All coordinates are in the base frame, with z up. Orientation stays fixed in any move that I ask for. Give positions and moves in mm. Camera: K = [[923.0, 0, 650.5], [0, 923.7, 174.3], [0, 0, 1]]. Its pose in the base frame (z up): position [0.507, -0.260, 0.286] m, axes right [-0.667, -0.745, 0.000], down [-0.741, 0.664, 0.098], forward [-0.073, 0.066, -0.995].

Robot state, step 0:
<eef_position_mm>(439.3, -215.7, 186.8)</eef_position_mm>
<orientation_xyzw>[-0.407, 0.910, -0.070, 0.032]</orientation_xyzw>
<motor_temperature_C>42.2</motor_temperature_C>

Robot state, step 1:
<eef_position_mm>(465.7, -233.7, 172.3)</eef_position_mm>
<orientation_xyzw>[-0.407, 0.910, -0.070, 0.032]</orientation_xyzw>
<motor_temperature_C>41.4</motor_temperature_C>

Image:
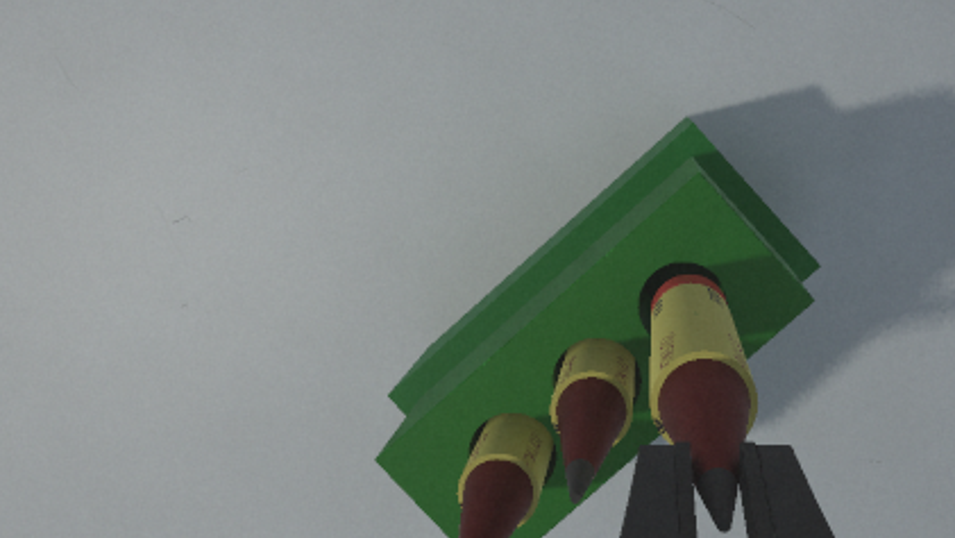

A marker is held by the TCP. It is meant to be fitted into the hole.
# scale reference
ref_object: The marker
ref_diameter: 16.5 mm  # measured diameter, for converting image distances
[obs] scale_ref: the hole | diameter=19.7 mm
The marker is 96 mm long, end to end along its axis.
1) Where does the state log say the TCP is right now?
(465.7, -233.7, 172.3)
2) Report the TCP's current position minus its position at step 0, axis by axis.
(26.4, -18.0, -14.5)
